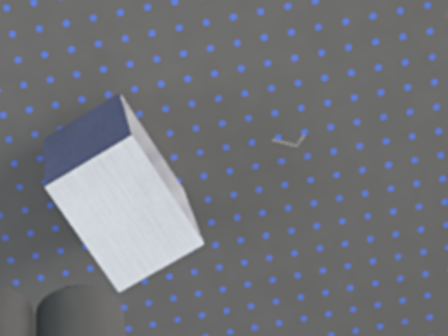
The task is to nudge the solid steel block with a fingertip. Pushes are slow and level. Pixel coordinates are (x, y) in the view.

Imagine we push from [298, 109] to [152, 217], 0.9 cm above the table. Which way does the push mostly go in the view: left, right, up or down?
left

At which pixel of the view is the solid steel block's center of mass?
[119, 188]

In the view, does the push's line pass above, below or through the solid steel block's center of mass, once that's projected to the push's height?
Below it

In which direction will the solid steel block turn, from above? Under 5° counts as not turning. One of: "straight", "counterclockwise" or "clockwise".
clockwise
